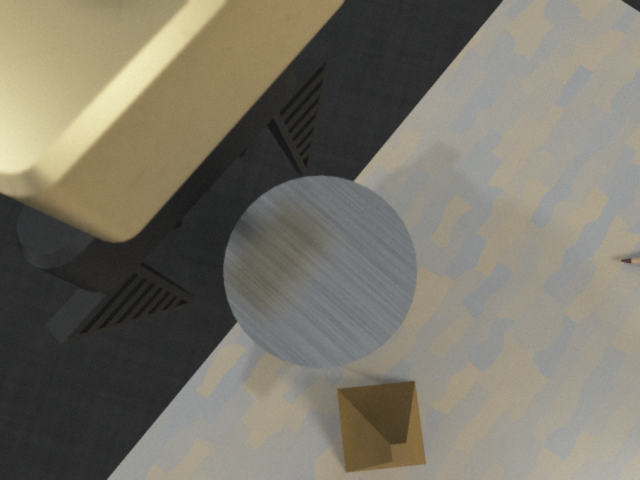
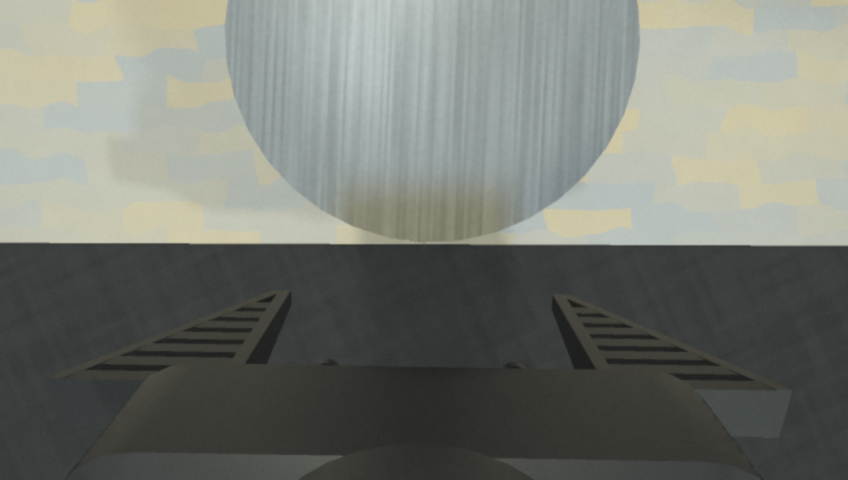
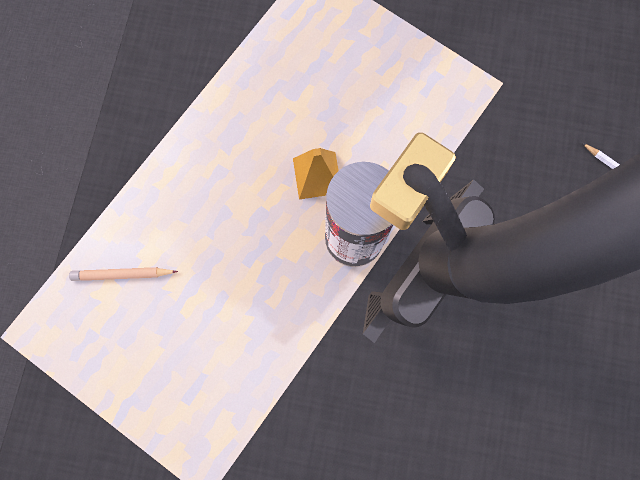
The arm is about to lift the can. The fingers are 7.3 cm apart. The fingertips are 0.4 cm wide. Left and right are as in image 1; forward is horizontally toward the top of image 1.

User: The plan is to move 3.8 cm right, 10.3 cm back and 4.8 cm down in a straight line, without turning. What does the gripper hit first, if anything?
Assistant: The can
